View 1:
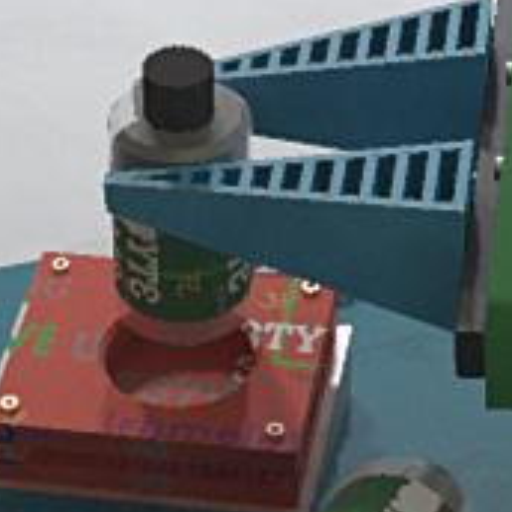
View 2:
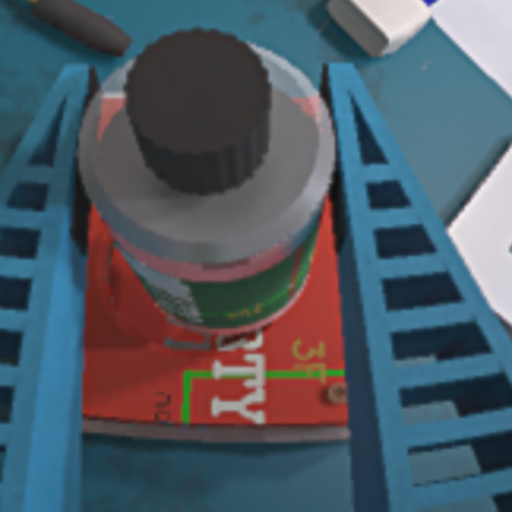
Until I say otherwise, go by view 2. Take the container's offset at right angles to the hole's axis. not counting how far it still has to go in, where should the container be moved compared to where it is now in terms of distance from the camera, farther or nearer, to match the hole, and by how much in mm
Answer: farther, 1.3 mm

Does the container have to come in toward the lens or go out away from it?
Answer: out

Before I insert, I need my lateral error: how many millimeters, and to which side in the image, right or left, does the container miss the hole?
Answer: 5.8 mm, right

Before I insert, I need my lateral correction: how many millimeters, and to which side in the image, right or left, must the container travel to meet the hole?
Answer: 5.8 mm, left
